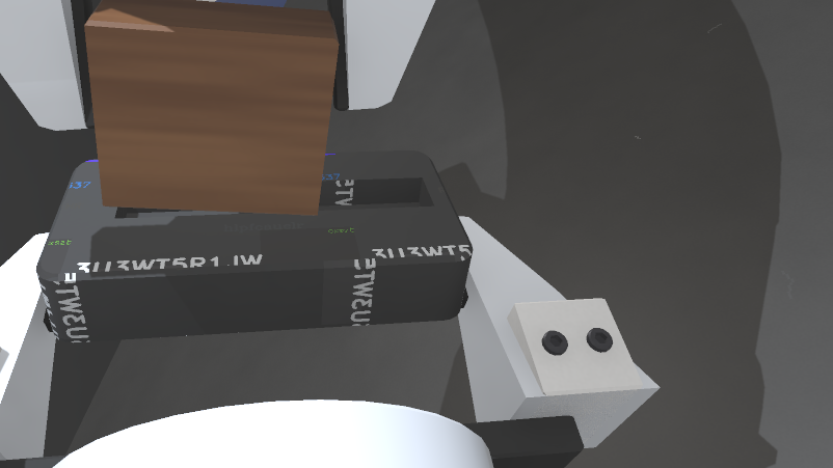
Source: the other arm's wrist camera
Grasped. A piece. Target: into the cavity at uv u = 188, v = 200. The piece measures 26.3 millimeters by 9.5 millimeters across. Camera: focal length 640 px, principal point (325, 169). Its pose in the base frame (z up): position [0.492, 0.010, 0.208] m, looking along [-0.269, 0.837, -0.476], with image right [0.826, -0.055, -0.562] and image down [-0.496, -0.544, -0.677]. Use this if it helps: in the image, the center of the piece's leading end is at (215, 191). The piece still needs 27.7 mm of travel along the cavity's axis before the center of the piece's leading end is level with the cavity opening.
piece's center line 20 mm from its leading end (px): (217, 47)
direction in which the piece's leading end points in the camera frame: [-0.11, 0.83, 0.54]
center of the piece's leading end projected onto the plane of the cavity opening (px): (225, 338)

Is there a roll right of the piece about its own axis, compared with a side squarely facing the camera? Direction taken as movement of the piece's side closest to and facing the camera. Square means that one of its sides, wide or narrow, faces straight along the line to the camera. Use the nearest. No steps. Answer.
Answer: no

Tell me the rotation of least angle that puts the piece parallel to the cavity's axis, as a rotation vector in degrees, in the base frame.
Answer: [0, -4, 0]

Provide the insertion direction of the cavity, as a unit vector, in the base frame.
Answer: [-0.59, 0.00, -0.81]

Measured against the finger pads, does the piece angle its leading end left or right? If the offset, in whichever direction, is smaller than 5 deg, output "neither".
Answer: left

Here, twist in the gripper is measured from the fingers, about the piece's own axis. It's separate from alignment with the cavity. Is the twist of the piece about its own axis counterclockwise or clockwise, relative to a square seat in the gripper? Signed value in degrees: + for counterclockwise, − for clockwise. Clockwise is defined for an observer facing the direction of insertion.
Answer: -3

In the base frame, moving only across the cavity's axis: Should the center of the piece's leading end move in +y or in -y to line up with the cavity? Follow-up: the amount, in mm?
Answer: +y, 36.6 mm

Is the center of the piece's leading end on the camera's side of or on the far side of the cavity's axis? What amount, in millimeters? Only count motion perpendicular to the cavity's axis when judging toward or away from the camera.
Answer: camera's side, 37.7 mm

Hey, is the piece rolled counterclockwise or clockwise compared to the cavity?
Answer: clockwise

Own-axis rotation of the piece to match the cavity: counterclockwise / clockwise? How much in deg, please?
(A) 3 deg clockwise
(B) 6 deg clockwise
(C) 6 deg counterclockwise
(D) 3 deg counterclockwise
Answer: D
